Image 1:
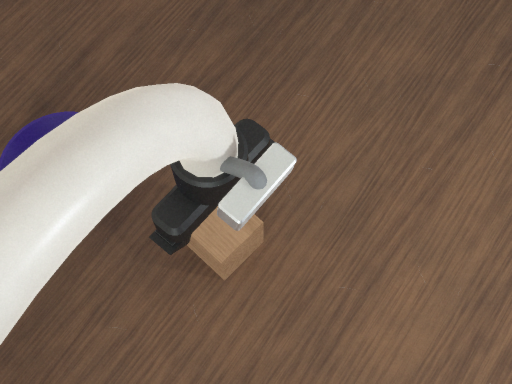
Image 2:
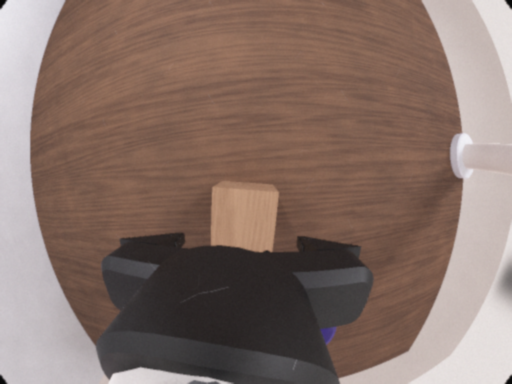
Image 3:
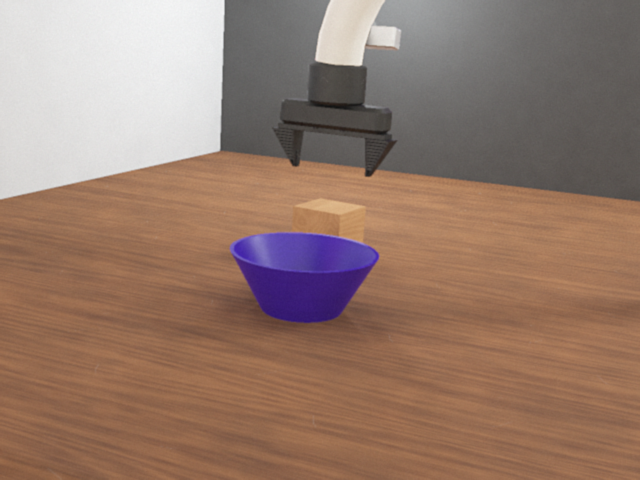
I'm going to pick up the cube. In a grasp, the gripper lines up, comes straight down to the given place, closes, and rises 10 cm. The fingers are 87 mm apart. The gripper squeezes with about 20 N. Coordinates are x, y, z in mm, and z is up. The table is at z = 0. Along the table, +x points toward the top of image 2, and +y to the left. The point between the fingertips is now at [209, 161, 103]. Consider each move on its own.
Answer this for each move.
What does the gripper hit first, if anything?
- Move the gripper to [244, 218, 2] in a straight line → The cube
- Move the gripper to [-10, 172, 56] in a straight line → Nothing
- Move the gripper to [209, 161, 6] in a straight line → The cube
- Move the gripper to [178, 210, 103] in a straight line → Nothing
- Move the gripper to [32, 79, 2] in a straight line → The bowl
